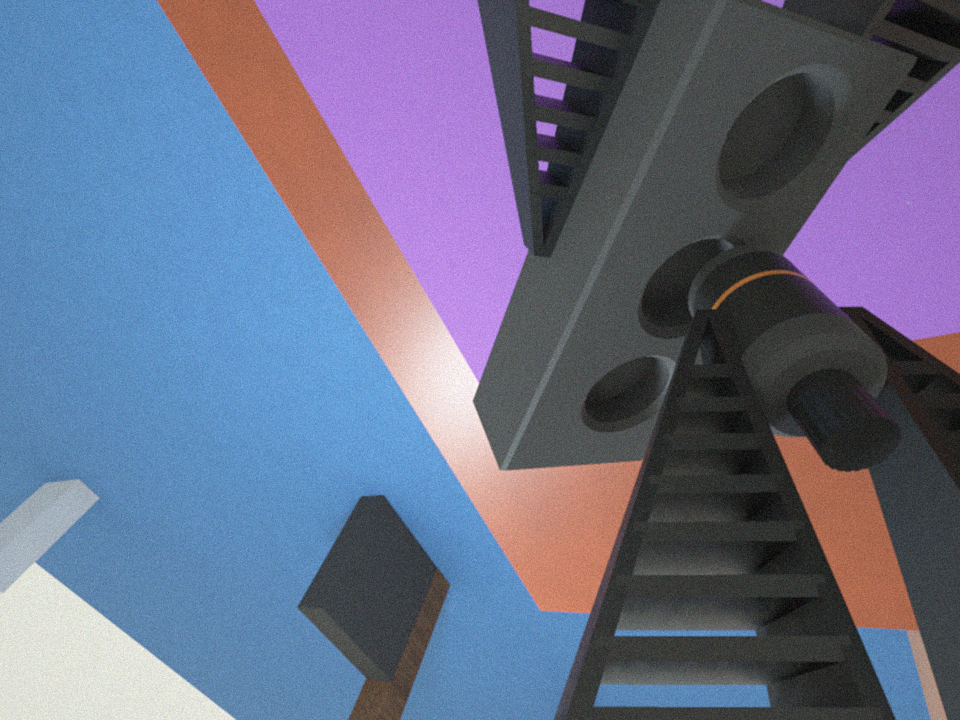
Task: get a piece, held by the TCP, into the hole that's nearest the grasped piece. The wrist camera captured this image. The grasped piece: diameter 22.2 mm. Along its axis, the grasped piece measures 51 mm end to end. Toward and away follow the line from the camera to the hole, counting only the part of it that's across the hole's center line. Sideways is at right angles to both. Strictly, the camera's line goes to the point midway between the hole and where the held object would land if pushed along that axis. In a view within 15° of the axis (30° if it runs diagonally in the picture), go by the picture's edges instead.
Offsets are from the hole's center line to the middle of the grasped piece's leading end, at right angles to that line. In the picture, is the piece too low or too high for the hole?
It's too high in the picture.

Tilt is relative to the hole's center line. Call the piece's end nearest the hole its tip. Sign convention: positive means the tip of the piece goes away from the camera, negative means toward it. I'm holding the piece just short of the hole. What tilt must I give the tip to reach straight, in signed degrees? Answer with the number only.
-20

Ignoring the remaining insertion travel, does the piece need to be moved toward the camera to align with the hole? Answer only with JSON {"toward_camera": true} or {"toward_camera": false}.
{"toward_camera": true}

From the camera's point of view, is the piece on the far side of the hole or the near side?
The far side

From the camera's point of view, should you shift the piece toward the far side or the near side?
The near side
